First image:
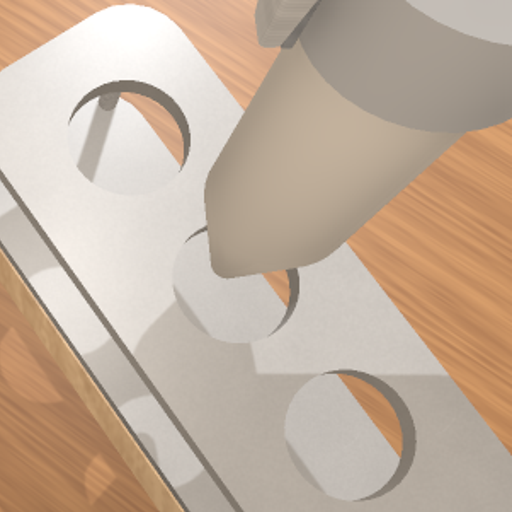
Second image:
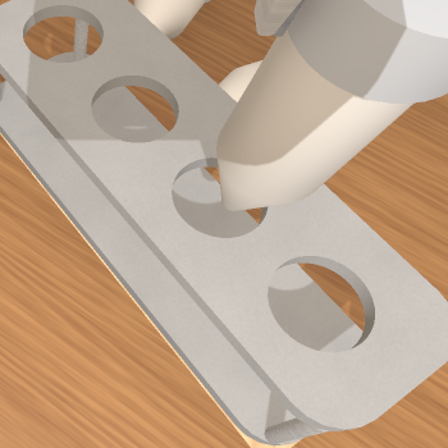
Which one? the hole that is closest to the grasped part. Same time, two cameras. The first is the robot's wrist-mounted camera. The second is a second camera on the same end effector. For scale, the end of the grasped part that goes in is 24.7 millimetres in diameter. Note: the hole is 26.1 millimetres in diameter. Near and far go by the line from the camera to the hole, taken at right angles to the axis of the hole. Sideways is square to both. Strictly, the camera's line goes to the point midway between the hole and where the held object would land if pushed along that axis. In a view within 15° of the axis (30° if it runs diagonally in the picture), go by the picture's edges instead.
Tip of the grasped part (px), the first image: [226, 264]
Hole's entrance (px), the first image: [235, 280]
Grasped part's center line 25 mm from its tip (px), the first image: [285, 191]
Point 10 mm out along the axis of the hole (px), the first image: [258, 262]
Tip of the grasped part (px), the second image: [233, 200]
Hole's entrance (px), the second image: [219, 196]
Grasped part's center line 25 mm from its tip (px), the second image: [278, 146]
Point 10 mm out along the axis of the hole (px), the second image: [233, 173]
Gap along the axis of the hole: 1.9 mm
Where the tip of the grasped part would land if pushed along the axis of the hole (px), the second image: [230, 204]
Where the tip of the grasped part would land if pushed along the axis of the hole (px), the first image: [222, 267]
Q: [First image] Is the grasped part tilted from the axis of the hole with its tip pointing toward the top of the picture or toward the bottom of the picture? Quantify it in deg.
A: 7° down
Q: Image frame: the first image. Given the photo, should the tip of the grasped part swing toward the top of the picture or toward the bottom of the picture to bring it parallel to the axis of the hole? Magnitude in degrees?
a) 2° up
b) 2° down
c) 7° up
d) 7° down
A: c
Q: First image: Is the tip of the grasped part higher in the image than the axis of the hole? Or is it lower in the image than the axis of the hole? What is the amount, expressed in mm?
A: 2.7 mm higher
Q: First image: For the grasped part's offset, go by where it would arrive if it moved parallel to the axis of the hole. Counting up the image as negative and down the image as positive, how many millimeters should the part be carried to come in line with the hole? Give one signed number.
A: +2.7 mm
